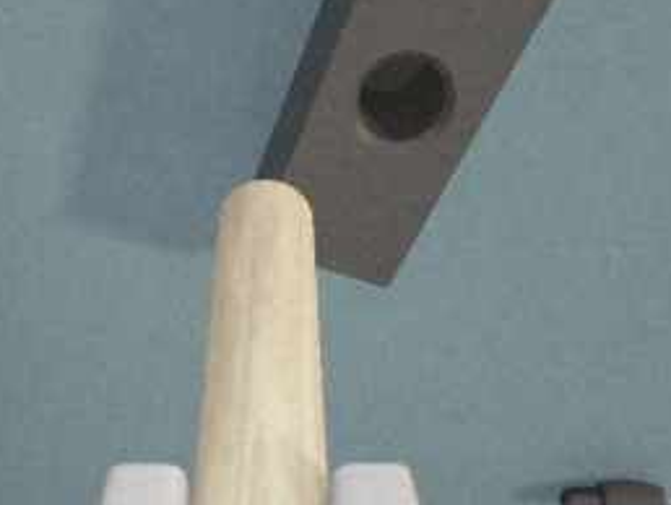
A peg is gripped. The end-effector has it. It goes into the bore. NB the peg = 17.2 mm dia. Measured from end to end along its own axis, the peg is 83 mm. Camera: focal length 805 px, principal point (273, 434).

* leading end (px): (265, 223)
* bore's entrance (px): (402, 104)
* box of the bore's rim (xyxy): [358, 60, 446, 146]
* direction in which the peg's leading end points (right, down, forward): [0.00, -0.72, 0.69]
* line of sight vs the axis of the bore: 26 deg
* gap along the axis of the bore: 29 mm
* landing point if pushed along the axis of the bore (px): (264, 147)

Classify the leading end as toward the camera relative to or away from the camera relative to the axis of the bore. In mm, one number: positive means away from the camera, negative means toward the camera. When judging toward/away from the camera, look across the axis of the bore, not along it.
4

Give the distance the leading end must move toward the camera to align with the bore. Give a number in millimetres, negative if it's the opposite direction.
4

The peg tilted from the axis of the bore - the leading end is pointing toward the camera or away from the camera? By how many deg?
away, 1 deg

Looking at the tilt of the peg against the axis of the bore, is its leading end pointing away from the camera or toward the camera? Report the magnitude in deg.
away, 1 deg

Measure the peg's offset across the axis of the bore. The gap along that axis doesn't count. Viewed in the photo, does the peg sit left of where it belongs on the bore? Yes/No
Yes

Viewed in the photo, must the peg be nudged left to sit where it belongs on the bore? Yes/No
No
